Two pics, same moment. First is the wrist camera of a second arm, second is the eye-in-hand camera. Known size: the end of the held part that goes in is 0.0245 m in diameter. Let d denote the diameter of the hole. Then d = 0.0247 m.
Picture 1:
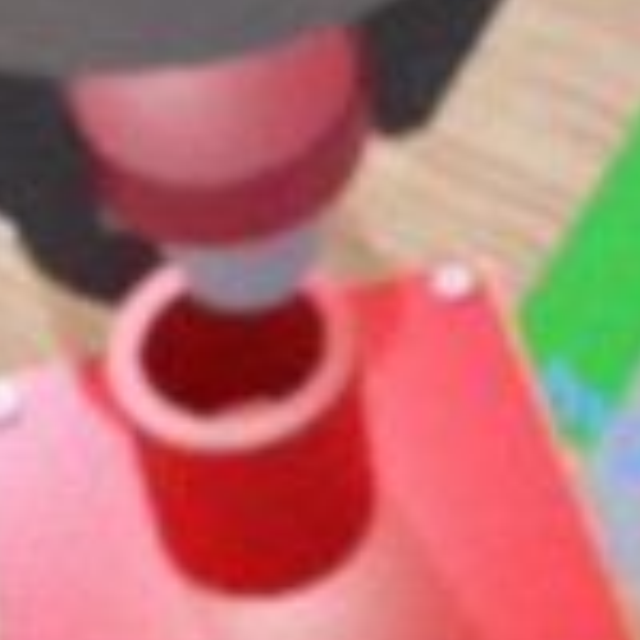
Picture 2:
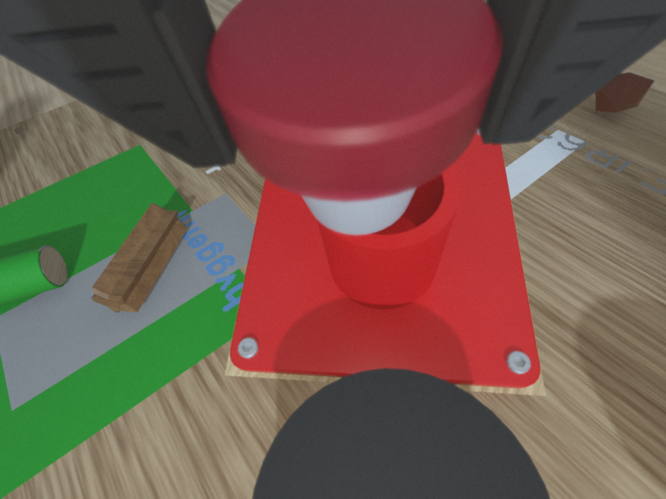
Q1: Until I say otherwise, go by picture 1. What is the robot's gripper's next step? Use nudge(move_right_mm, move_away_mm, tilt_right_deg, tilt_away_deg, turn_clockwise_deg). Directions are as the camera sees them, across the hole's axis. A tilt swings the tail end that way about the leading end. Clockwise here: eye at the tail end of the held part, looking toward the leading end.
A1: nudge(-4.4, -7.9, 0, 1, 0)
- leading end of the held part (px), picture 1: (249, 247)
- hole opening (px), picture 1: (232, 343)
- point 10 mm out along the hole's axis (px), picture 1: (222, 291)
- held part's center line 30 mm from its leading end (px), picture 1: (216, 79)
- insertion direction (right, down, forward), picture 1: [0.06, 0.74, 0.67]
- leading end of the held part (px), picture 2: (358, 190)
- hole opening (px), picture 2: (384, 184)
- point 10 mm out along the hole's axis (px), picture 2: (385, 151)
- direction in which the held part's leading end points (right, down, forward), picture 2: [0.09, 0.48, 0.87]
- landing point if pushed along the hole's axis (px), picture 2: (359, 214)
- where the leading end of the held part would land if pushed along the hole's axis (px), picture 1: (257, 288)
